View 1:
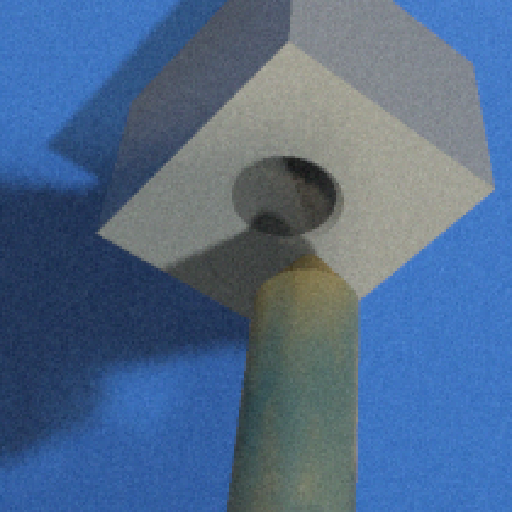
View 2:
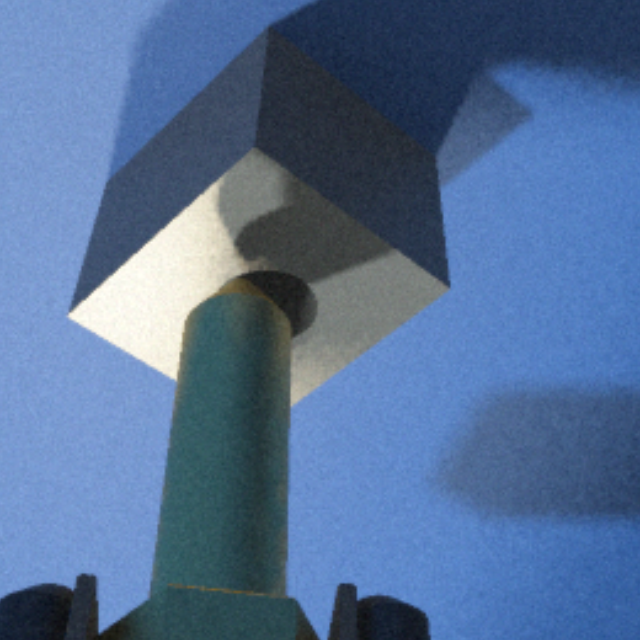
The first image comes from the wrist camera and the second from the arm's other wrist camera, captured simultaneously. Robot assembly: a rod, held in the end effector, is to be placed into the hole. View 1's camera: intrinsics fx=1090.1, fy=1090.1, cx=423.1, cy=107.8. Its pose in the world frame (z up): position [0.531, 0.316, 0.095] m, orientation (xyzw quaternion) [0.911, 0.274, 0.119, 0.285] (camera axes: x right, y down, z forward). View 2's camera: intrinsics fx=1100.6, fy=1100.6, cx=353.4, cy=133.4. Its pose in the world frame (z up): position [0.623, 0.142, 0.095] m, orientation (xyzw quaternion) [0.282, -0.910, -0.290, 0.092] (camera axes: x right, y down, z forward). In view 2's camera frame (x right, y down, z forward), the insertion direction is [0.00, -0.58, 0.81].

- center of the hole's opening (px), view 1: [283, 202]
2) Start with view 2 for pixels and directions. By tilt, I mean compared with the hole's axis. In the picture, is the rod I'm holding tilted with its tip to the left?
Yes
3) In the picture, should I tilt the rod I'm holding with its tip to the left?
No
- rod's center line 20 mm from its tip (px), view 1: [300, 385]
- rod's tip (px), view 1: [310, 263]
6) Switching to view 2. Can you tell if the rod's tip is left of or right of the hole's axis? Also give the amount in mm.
3.8 mm left
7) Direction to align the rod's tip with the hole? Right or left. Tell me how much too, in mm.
3.8 mm right
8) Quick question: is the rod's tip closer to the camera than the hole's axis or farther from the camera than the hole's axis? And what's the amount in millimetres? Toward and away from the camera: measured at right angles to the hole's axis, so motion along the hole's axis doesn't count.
7.2 mm closer
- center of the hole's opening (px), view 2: [268, 311]
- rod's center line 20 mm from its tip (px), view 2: [231, 411]
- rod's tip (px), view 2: [240, 287]
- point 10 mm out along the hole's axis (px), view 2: [263, 367]
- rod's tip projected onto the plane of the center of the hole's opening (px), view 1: [310, 245]
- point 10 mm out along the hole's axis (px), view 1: [280, 256]
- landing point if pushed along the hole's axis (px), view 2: [242, 269]
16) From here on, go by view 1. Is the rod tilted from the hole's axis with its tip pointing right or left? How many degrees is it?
2° right
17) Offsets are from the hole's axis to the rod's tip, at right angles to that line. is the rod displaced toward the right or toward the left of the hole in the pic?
toward the right
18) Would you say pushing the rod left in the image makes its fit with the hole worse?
No
